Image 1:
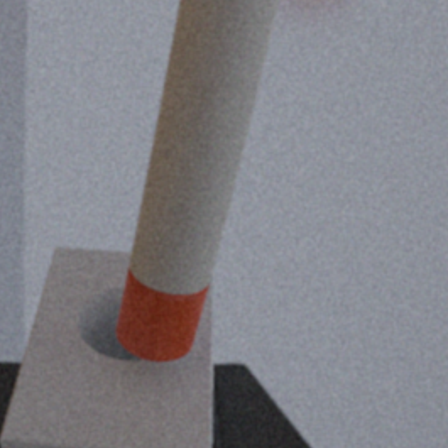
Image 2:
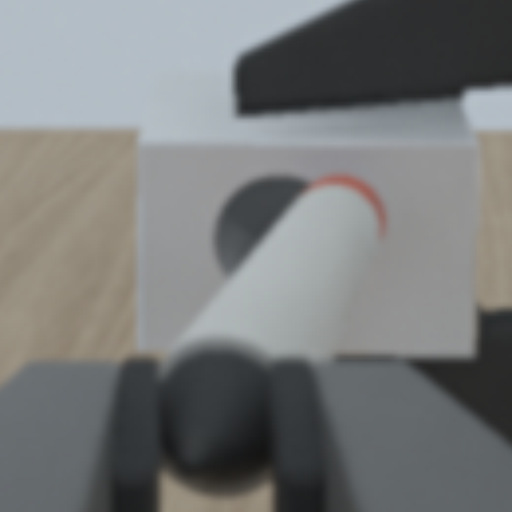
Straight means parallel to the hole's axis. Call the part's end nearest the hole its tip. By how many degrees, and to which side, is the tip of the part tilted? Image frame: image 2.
6° to the right
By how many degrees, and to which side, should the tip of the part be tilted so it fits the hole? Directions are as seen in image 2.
6° to the left
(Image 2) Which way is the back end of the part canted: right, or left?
It's canted left.
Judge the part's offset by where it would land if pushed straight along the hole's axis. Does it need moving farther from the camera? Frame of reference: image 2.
Yes.
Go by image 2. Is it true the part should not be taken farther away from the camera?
No
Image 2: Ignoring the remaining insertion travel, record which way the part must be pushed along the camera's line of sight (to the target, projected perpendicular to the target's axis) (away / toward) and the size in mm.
Away, 2.8 mm
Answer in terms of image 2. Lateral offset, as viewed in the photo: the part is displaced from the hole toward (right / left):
Right
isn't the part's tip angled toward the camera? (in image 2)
no
